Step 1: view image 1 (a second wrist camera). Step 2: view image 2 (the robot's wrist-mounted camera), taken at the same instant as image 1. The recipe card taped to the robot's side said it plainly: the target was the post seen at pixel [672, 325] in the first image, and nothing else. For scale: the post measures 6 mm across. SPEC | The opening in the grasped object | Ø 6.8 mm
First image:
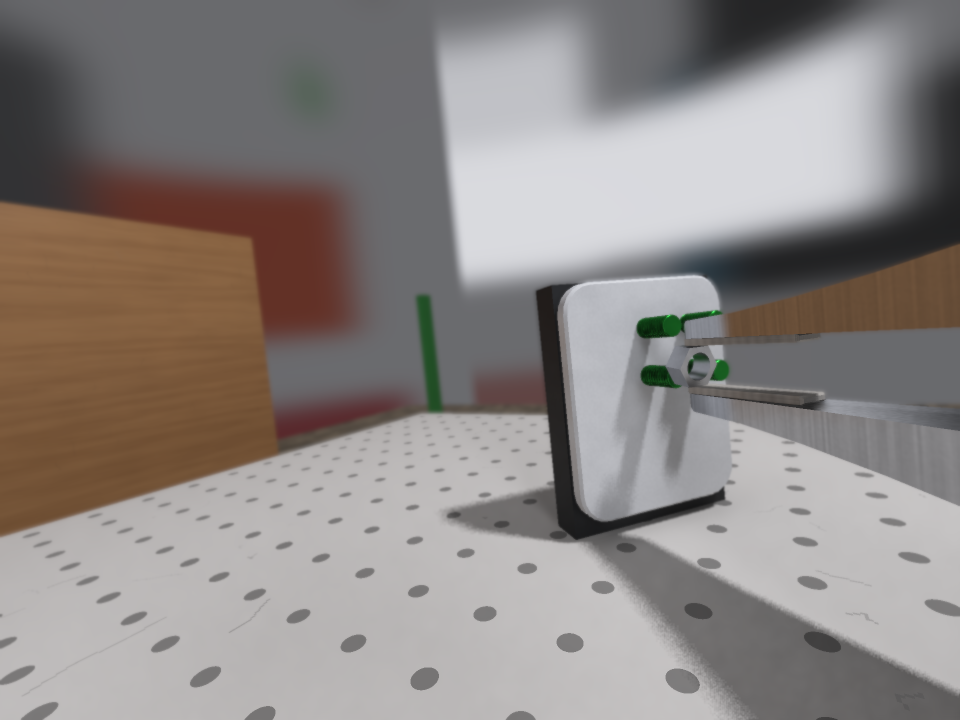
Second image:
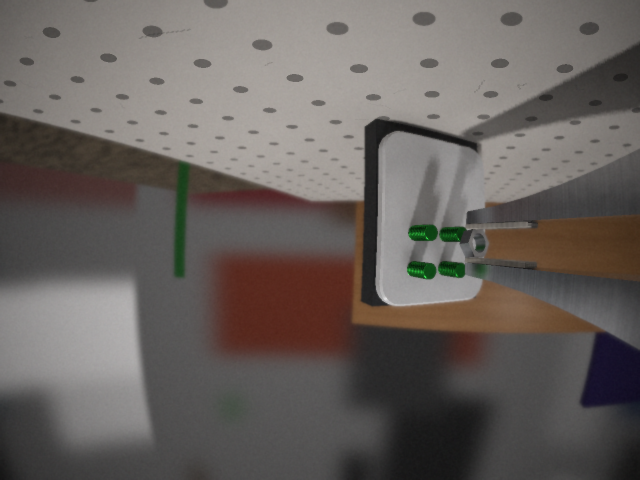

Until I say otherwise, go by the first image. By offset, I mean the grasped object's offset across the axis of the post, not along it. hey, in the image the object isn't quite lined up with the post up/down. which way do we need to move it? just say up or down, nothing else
up
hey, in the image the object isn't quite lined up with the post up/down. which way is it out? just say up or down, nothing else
down
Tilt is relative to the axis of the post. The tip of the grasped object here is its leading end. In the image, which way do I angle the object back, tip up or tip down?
Tip down
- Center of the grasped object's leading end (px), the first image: [682, 363]
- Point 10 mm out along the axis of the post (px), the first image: [704, 322]
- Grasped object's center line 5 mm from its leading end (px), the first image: [698, 366]
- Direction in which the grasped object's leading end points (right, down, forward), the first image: [-0.30, -0.13, 0.94]
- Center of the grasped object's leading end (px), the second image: [469, 244]
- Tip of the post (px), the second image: [461, 270]
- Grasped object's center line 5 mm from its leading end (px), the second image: [479, 242]
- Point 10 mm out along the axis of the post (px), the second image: [480, 273]
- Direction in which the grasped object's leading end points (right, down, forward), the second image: [-0.31, 0.11, 0.94]
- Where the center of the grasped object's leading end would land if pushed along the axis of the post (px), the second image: [463, 244]
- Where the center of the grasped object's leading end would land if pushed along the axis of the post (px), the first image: [673, 363]
